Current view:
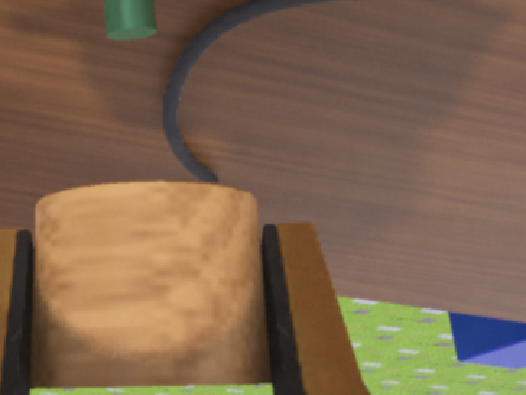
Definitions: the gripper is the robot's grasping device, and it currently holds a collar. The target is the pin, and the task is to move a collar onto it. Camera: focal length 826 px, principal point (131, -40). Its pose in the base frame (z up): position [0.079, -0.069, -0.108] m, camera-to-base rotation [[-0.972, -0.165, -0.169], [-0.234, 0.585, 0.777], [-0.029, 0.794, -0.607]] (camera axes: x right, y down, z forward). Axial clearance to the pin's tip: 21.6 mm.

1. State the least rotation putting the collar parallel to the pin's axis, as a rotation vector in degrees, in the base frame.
[-8, -7, 0]
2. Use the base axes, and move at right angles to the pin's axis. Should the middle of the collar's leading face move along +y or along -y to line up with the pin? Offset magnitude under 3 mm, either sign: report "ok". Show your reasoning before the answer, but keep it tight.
Move right ≈ 0.2 mm, along [-0.95, -0.28, -0.11]
Move farther from the camera ≈ 2.1 mm, along [-0.23, 0.91, -0.34]
y: 0.2 × -0.28 + 2.1 × 0.91 = 1.9 mm
So: ok
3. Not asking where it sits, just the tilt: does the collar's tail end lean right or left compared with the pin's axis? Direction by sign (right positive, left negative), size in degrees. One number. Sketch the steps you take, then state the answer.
Leading end at (146, 203)
10 mm back along its center line: (148, 291)
If it were straight, that would be at (154, 291)
The difference has a component of 6.2 px left
At about 8.51 px/mm, that's 6.2 / 8.51 = 0.7 mm
Its tail end leans asin(0.7 / 10) = 4° that way, so its leading end points right
So: -4
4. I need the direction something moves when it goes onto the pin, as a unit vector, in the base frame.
[0.20, -0.30, -0.93]
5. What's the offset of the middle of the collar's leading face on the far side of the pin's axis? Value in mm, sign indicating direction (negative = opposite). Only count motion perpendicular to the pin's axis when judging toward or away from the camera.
-2.1
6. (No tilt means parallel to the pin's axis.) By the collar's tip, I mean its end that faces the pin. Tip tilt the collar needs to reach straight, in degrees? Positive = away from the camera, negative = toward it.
-10°
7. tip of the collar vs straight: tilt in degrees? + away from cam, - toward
+10°
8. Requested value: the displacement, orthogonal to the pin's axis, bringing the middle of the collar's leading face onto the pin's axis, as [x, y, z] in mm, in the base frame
[-0.7, 1.8, -0.7]
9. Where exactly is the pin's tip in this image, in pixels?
(131, 33)
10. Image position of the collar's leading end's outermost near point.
(145, 179)
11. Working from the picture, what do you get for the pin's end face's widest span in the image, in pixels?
51 px
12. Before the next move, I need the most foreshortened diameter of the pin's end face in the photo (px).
11 px
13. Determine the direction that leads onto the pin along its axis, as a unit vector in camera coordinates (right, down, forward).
[-0.09, -0.95, 0.30]
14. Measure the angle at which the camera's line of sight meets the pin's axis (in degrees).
78°
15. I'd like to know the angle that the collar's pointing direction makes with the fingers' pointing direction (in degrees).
21°
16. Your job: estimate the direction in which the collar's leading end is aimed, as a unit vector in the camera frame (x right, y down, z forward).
[-0.02, -0.89, 0.46]
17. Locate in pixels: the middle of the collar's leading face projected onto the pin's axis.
(148, 203)
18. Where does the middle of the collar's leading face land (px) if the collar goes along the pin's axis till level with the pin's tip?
(129, 30)
